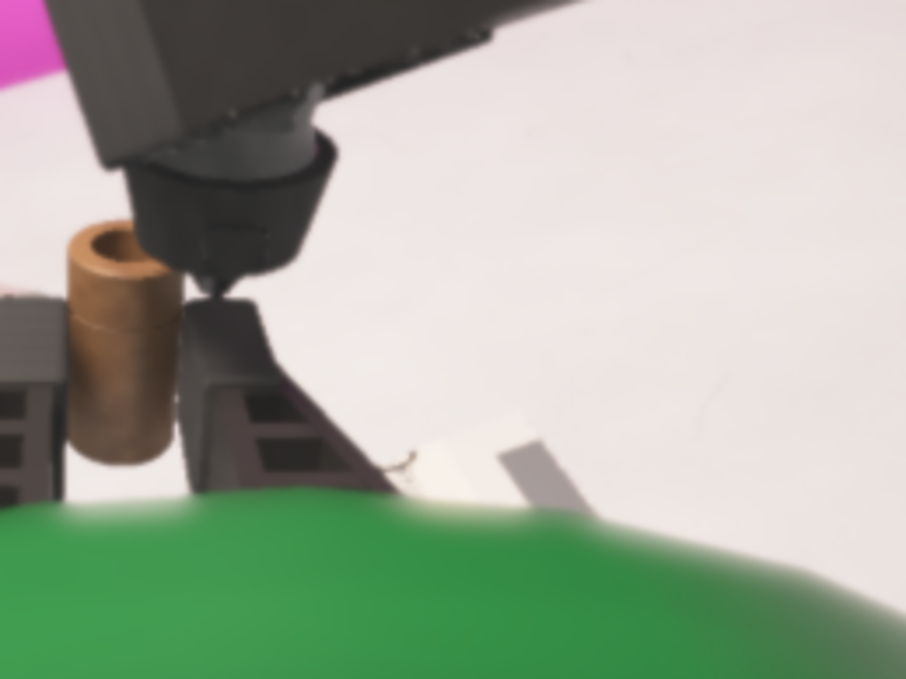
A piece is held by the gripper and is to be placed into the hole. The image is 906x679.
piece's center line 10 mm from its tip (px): (222, 193)
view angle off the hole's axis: 62°
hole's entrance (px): (127, 244)
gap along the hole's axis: 0.1 mm
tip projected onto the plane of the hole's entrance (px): (213, 290)
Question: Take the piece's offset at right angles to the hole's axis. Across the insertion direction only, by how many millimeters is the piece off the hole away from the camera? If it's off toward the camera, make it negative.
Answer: -8.2 mm
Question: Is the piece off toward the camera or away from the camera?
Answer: toward the camera
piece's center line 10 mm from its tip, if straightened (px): (222, 193)
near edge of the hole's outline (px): (125, 262)
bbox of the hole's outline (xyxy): [91, 228, 164, 262]
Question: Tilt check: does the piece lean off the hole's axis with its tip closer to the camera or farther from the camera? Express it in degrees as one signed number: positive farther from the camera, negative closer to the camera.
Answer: 0
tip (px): (214, 289)
